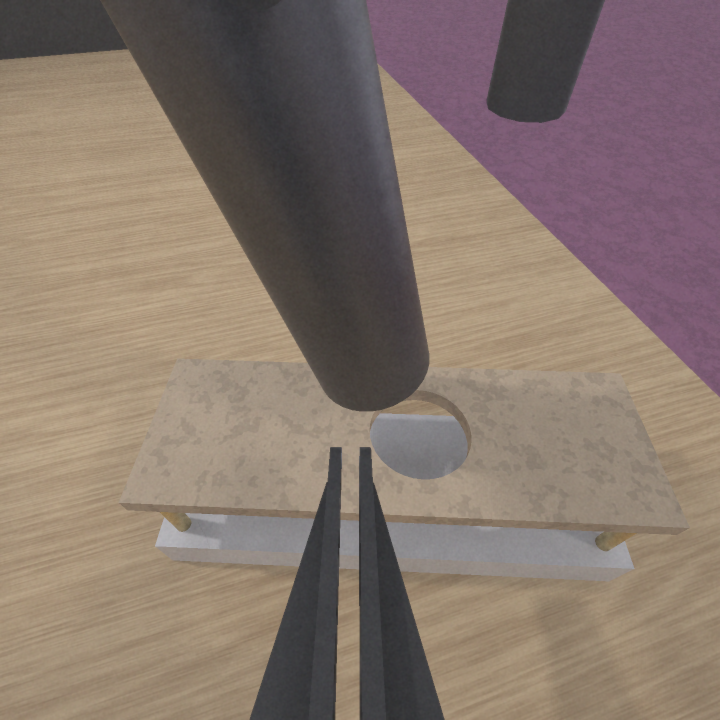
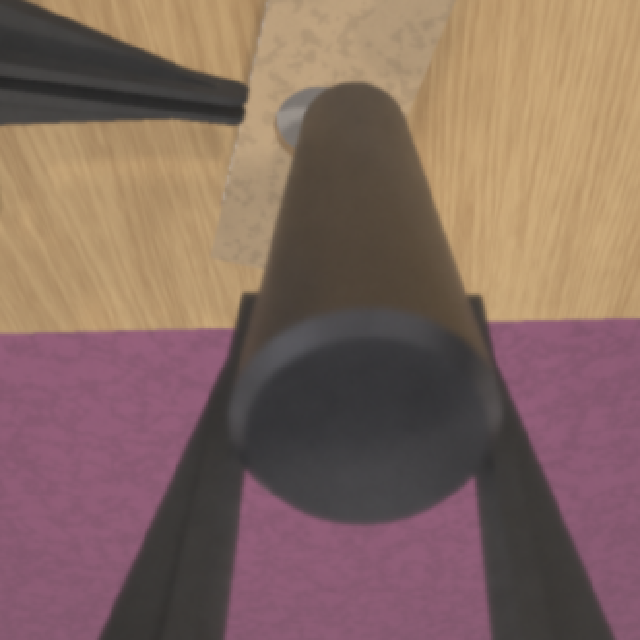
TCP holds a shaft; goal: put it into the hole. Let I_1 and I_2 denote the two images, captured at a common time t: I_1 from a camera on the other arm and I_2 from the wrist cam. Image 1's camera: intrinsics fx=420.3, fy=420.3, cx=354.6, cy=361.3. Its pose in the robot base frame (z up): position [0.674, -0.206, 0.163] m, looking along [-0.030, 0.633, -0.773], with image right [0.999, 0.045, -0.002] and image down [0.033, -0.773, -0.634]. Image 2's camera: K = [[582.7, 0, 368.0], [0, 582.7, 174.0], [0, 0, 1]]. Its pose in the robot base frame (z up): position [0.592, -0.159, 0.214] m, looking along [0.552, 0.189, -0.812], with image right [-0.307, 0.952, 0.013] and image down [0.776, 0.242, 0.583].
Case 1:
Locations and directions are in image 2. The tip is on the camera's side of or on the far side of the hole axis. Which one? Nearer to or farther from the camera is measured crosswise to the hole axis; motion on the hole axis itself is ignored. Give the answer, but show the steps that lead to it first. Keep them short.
Image 2: tip at (354, 133), hole at (321, 128)
Image 1: tip at (374, 366), hole at (420, 431)
Let g be the gap along the axis, d the offset away from image 2's camera, and s the offset to the right in image 2
s ≈ 9.9 mm
In image 2 it looks 0.3 mm out along the axis: 0.52 g + 0.85 d - 0.04 s = 0.3
In image 1 it looks -16.0 mm across the axis (right is positive): 0.89 d - 0.46 s = -16.0
Solving: g = 22.4 mm, d = -12.9 mm
Final answer: camera's side
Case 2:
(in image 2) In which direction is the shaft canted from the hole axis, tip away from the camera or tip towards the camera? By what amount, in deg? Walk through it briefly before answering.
Tip at (354, 133)
50 mm back along its center line: (357, 206)
If it were straight, that would be at (352, 255)
The difference has a component of 44.3 px towards the camera
At about 3.61 px/mm, that's 44.3 / 3.61 = 12.3 mm
Its rear end leans asin(12.3 / 50) = 14° that way, so its tip points away from the camera
Final answer: away, 14°
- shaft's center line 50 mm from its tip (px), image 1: (316, 207)
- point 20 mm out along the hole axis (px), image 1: (429, 393)
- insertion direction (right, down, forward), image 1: [0.00, 0.63, 0.77]
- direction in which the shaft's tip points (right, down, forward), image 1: [0.24, 0.58, 0.78]
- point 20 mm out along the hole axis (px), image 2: (318, 163)
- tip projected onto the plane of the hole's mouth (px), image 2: (354, 96)
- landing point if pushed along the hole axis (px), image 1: (371, 410)
